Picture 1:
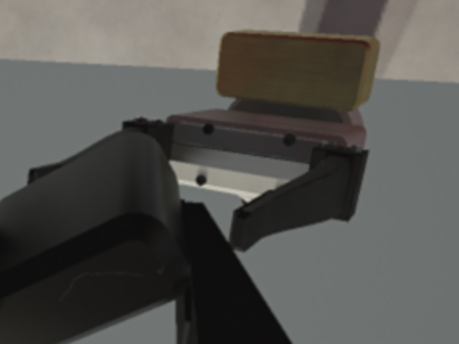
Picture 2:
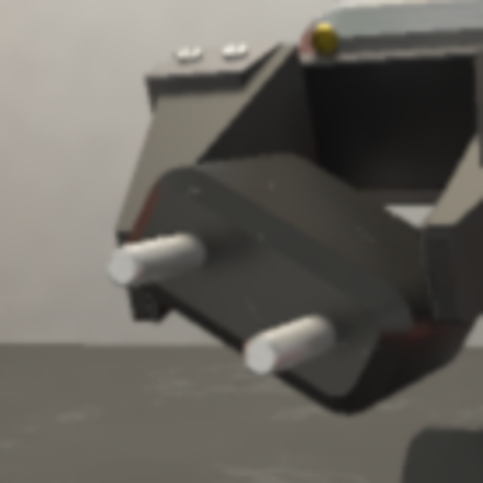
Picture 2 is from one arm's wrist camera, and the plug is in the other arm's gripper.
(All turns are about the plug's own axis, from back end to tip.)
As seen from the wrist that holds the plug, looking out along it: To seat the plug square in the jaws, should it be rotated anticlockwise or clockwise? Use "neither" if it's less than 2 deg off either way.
clockwise
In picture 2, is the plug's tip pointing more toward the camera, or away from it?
toward
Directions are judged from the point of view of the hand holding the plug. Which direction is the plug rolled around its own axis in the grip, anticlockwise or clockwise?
anticlockwise
